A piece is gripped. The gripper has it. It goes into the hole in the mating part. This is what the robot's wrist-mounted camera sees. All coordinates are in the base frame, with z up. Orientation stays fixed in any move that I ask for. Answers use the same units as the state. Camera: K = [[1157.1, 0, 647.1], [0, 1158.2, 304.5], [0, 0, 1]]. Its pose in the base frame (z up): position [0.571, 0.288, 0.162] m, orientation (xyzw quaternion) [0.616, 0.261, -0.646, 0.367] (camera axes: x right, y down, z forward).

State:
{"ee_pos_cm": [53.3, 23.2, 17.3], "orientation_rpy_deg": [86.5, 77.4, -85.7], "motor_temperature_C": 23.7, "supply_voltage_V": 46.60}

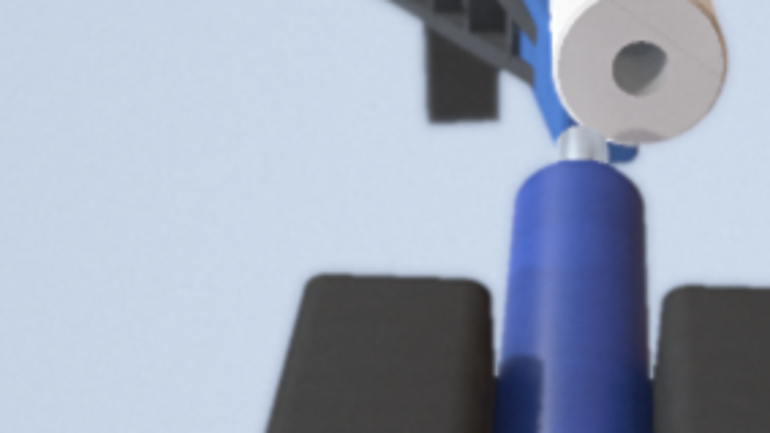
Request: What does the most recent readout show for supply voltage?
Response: 46.60 V

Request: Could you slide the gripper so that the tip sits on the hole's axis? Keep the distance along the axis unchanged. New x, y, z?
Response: [53.1, 23.6, 16.8]
